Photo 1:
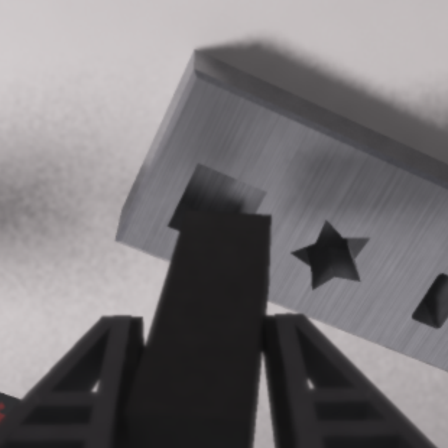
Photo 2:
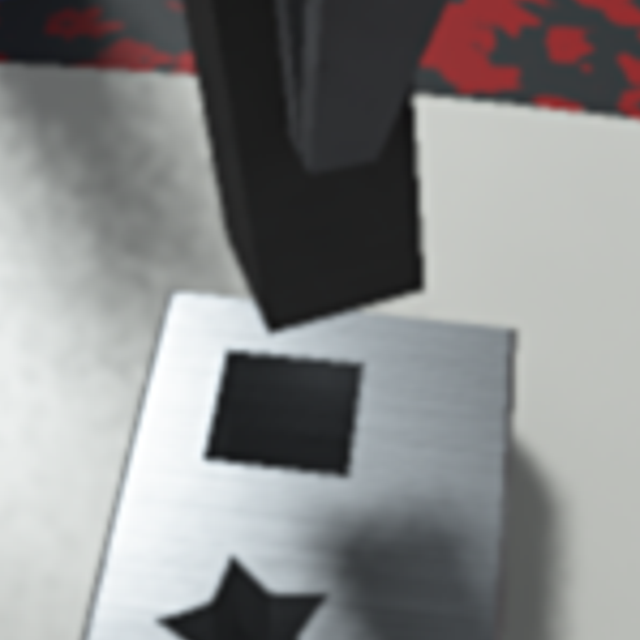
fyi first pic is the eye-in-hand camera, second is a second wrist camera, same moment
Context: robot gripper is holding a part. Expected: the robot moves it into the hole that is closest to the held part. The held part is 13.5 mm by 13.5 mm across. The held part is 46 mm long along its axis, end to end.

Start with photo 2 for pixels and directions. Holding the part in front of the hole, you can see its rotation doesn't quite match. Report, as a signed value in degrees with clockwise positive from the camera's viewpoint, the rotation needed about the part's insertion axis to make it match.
+25 degrees
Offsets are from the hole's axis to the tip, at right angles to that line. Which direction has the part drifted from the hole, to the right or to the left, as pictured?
It has drifted to the right.
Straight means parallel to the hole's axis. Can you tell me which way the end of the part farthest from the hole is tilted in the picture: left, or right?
Left
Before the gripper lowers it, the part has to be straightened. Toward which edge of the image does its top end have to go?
Right
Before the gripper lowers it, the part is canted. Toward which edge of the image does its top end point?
Left
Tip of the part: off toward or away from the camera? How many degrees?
Toward, 6°
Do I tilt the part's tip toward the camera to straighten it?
No.
